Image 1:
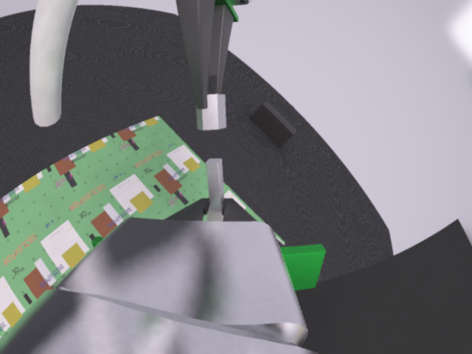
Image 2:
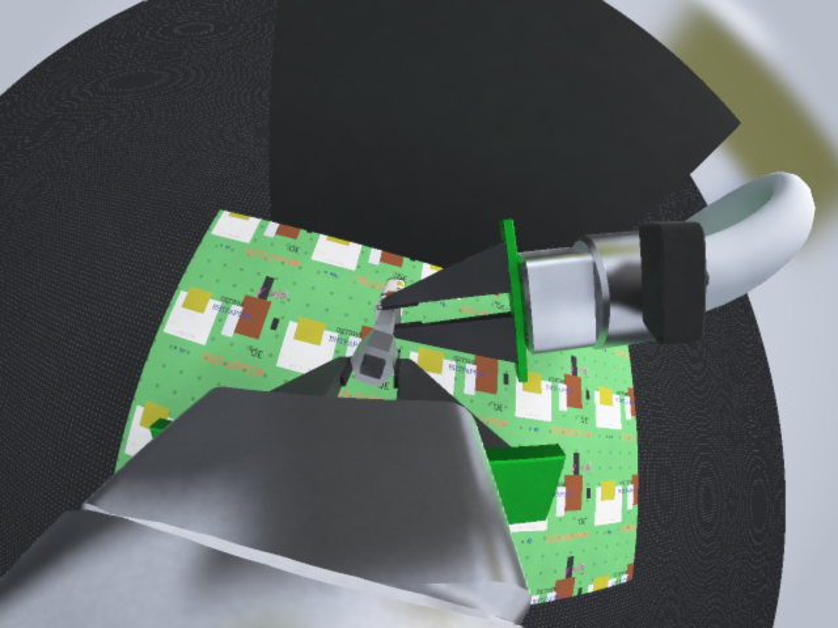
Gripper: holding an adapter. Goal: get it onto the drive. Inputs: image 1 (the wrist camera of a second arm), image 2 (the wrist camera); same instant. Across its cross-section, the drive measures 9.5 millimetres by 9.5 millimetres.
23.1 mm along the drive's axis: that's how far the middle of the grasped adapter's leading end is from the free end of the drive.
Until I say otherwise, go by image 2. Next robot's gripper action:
Twist the adapter 16° counterclockwise, as seen from its tail end. Then push it straight on.
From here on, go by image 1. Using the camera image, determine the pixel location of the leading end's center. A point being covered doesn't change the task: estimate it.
[211, 128]
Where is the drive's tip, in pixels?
[213, 160]
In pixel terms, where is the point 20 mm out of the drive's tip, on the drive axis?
[212, 132]
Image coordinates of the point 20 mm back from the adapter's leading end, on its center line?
[210, 99]
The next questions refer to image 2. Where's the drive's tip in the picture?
[383, 333]
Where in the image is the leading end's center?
[379, 347]
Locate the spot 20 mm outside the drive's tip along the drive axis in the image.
[379, 345]
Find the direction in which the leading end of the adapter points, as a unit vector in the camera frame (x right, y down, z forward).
[0.02, -0.26, 0.97]
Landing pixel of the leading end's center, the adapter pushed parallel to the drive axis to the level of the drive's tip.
[383, 333]
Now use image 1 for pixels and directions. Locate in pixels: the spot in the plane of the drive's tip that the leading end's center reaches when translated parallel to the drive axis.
[213, 160]
